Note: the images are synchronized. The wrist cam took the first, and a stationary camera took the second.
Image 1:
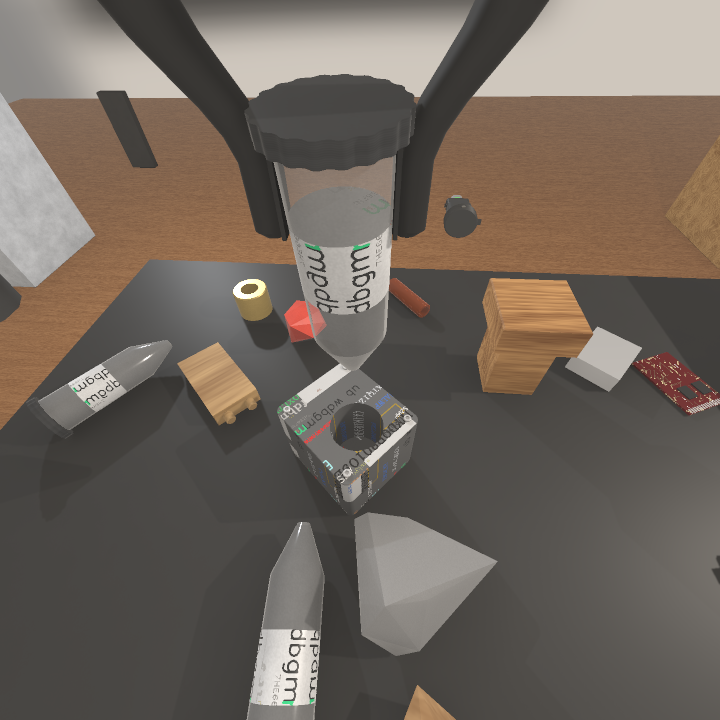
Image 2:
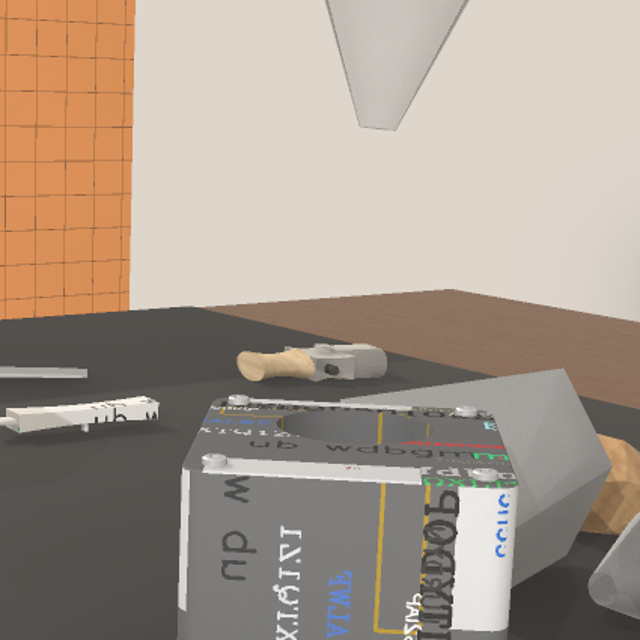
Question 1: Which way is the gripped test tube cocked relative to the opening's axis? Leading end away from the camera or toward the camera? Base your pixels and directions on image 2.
toward
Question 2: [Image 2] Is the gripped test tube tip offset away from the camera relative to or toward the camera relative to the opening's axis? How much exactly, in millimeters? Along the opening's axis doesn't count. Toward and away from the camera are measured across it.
away, 1.5 mm
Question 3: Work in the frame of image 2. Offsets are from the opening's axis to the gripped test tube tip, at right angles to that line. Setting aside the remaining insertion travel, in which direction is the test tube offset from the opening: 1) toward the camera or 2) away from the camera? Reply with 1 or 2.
2
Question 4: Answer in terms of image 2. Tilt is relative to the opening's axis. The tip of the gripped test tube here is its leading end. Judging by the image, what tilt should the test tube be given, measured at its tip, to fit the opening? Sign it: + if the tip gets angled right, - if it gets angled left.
4°
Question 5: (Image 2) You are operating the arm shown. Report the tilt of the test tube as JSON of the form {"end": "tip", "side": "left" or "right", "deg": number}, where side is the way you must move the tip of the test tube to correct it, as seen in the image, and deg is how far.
{"end": "tip", "side": "right", "deg": 4}
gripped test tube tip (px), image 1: [352, 364]
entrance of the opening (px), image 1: [356, 425]
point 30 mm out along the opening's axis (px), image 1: [354, 395]
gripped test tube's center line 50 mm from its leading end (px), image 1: [345, 274]
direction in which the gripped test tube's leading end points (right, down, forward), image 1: [0.03, 0.57, 0.82]
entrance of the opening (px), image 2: [354, 426]
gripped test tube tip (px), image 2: [377, 128]
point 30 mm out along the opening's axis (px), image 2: [362, 272]
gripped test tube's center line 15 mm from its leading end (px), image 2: [387, 47]
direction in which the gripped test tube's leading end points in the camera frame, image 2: [-0.11, 0.98, 0.14]
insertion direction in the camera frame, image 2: [-0.03, 0.98, 0.20]
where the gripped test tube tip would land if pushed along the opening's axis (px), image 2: [362, 425]
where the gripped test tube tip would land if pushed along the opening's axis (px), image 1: [356, 429]
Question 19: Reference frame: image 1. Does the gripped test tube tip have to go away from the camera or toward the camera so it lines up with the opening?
away
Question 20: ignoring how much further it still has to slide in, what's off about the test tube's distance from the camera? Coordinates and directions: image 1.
it's too close
